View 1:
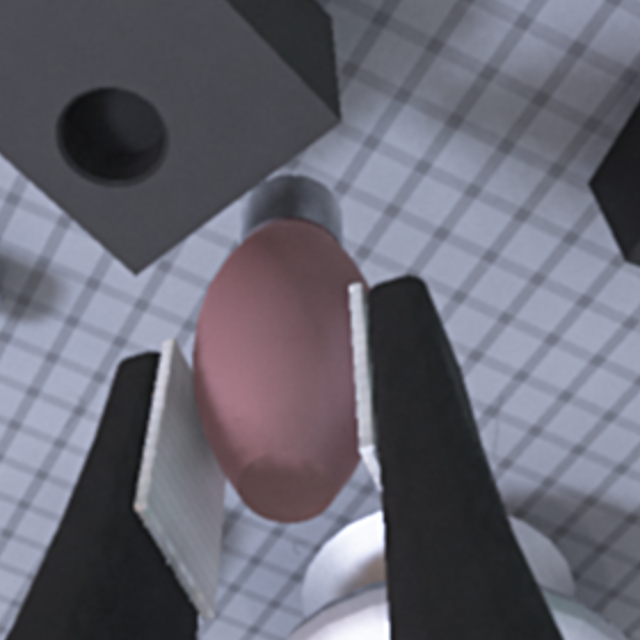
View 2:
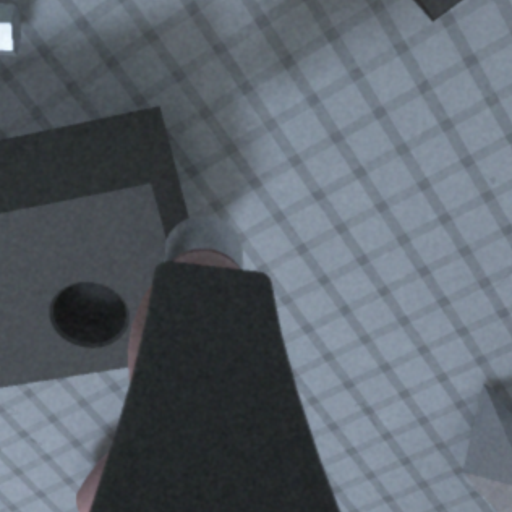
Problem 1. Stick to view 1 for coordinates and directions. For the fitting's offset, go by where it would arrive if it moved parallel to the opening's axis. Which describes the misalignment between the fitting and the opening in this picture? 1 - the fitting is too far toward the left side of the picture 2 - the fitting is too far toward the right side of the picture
2
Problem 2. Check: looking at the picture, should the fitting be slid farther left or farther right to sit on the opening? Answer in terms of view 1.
Farther left
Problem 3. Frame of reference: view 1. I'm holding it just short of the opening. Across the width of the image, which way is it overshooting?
To the right.
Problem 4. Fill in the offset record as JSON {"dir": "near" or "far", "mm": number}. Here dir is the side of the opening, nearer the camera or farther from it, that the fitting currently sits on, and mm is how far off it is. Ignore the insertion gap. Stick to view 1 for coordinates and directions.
{"dir": "far", "mm": 8}
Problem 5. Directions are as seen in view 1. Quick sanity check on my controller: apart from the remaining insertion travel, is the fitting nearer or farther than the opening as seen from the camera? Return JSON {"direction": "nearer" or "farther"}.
{"direction": "farther"}
